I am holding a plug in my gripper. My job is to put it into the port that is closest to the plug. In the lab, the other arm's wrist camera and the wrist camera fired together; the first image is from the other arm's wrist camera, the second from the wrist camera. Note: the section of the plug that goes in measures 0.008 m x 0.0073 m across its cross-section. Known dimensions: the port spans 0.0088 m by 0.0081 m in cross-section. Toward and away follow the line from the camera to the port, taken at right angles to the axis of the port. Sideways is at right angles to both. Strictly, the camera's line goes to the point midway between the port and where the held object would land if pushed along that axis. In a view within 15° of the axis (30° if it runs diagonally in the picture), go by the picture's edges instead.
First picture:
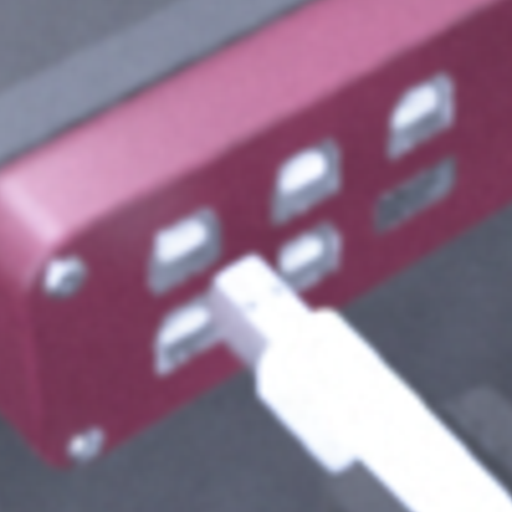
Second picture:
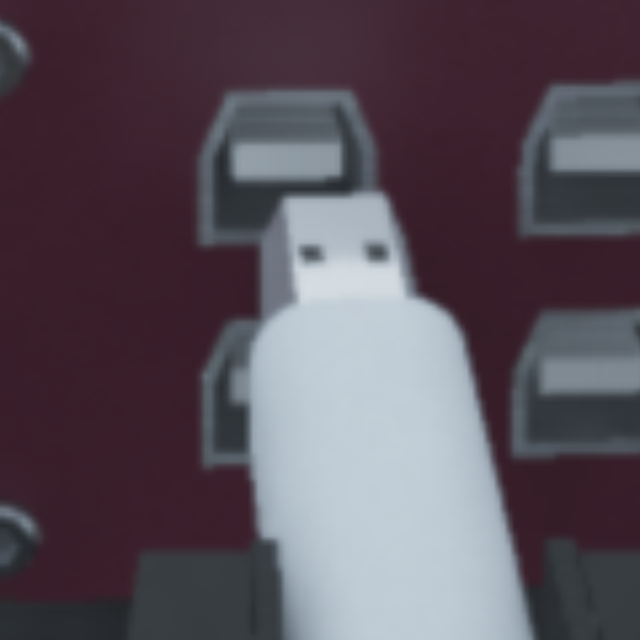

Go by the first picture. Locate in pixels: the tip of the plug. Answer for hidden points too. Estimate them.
x=232, y=284
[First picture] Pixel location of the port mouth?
x=185, y=249
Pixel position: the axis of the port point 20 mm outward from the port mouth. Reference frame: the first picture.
x=290, y=347
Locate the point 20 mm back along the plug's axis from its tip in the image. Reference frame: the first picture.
x=338, y=398
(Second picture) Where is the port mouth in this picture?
x=288, y=167
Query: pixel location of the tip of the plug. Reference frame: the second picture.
x=332, y=248
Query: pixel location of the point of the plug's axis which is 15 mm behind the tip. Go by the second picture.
x=361, y=422
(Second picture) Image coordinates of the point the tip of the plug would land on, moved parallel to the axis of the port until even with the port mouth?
x=320, y=196
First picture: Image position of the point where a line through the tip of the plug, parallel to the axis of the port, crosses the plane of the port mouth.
x=198, y=253
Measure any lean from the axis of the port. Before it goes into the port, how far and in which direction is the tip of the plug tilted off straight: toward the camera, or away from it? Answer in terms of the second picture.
8° toward the camera
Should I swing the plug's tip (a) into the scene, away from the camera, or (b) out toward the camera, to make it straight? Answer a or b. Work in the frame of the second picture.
a
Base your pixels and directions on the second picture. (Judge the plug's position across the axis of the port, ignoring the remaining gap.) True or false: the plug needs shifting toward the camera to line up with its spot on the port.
True
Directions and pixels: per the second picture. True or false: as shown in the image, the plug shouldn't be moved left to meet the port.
False
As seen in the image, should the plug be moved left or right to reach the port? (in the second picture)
Left
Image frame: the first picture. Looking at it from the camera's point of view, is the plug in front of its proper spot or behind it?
behind
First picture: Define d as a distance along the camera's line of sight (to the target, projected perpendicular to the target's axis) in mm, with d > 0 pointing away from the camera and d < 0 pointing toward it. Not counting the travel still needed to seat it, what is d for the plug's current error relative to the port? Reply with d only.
3
